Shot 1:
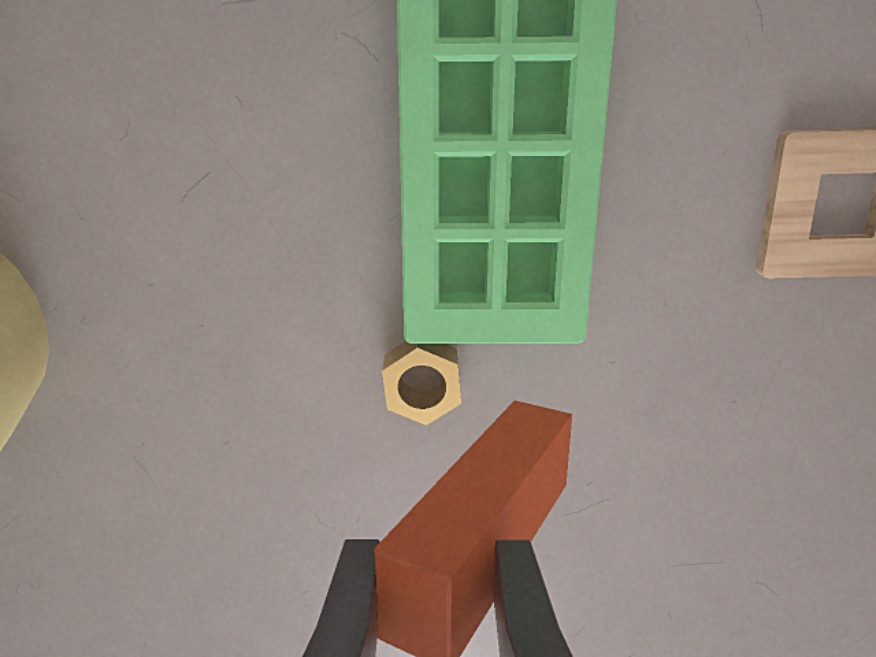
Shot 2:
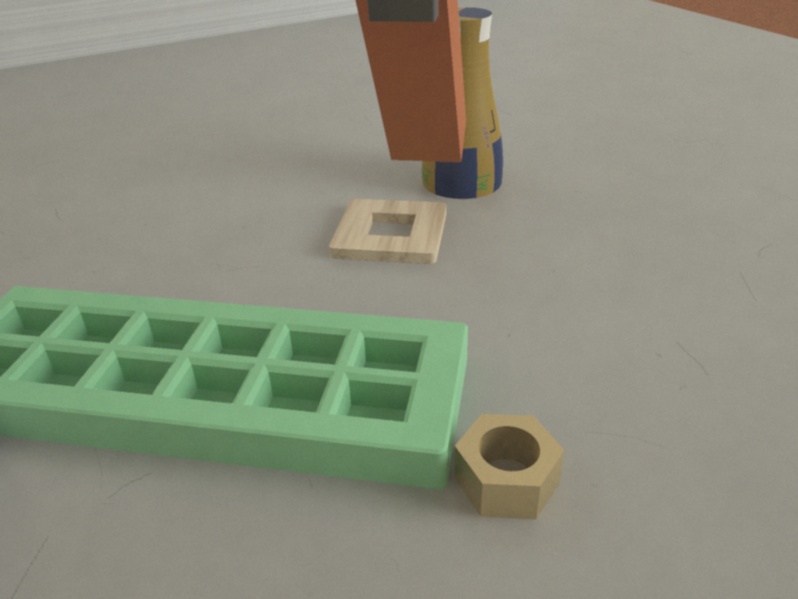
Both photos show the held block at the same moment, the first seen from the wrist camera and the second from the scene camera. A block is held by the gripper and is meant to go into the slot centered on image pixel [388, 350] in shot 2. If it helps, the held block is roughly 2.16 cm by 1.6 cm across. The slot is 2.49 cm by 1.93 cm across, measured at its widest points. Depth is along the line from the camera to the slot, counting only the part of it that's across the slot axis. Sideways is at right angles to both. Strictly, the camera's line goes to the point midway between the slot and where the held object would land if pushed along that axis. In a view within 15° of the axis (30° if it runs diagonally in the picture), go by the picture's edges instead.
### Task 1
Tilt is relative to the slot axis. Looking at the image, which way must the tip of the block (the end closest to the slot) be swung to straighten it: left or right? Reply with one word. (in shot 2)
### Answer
left

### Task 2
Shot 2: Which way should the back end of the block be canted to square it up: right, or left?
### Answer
It should be canted right.

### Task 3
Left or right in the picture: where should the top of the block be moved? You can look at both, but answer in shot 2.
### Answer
Right

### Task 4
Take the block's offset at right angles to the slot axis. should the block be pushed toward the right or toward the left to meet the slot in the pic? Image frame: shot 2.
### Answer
toward the left

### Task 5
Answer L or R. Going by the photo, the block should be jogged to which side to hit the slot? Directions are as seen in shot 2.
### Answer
L

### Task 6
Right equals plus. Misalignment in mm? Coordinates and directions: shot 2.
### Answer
16 mm

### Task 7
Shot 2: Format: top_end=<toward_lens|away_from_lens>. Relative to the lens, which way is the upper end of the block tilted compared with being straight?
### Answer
top_end=toward_lens

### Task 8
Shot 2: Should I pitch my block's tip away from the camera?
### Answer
No.

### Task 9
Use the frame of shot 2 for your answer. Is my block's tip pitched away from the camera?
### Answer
Yes.

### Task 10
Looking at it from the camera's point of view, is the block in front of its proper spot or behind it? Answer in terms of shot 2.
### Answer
front
